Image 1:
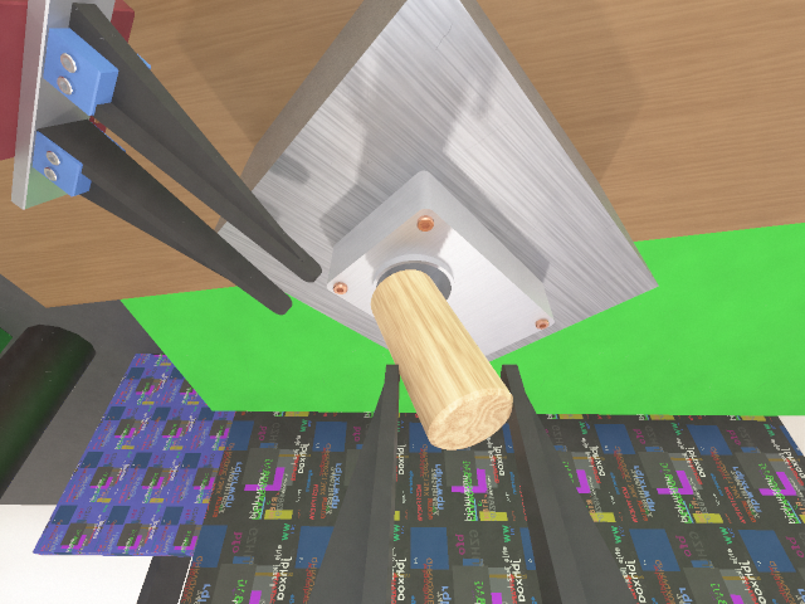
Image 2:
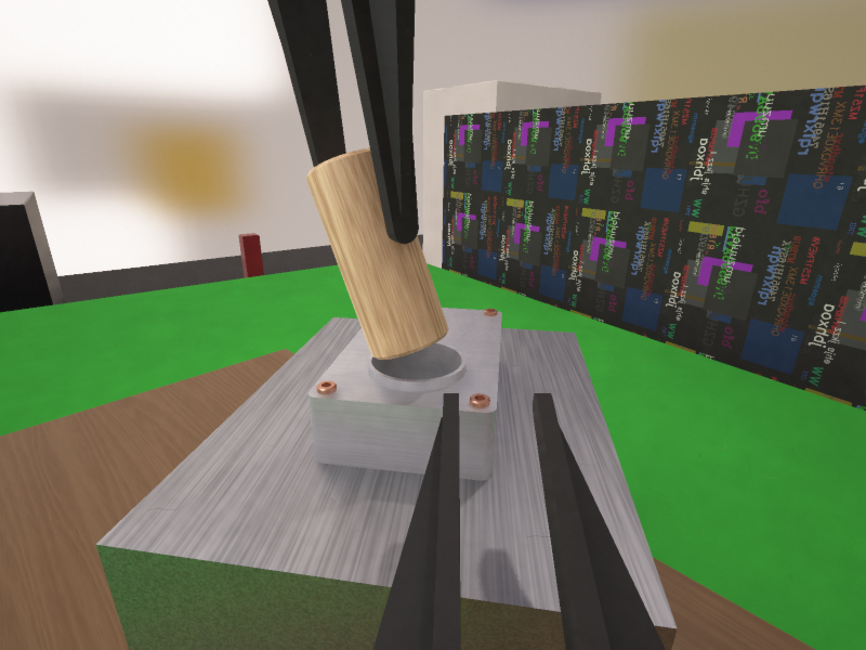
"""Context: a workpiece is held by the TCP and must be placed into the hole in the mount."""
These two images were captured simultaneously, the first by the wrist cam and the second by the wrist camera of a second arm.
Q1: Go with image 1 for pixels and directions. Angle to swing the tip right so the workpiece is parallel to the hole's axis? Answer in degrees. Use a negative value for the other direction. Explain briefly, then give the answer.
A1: Tip at [402, 296]
50 mm back along its center line: [453, 388]
If it were straight, that would be at [402, 409]
The difference has a component of 51.0 px right
At about 3.07 px/mm, that's 51.0 / 3.07 = 16.6 mm
Its back end leans asin(16.6 / 50) = 19° that way, so its tip points left
Answer: 19
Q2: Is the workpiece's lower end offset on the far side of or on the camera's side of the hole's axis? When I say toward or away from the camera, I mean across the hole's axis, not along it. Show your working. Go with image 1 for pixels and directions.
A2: Image 1: tip at [402, 296], hole at [413, 290]
Image 2: tip at [411, 345], hole at [416, 358]
Let g be the gap along the axis, d the offset away from image 1's camera, and s the offset to the right in image 1
s ≈ -4.8 mm
In image 1 it looks 2.4 mm out along the axis: 0.74 g + 0.67 d + 0.01 s = 2.4
In image 2 it looks -1.8 mm across the axis (right is positive): 0.81 d - 0.59 s = -1.8
Solving: g = 8.5 mm, d = -5.7 mm
Answer: camera's side
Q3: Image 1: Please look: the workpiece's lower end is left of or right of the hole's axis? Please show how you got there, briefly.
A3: Tip at [402, 296], hole at [413, 290]
Gap along the axis ≈ 8.7 mm
Pushed straight in, it lands at [402, 281]
Its miss has a component of 11.1 px left
Scale that way ≈ 2.3 px/mm
Offset = 11.1 / 2.3 = 4.8 mm
Answer: left
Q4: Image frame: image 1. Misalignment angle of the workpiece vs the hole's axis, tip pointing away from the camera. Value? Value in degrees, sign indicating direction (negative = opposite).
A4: 10
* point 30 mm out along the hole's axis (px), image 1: [415, 347]
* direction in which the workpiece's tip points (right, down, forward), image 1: [-0.32, -0.61, 0.72]
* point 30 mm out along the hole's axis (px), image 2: [416, 279]
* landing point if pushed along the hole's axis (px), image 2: [411, 367]
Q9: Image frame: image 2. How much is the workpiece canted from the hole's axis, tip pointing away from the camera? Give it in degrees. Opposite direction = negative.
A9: -11
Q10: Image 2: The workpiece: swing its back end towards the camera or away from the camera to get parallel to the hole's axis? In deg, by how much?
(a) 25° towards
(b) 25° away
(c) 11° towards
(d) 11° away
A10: c
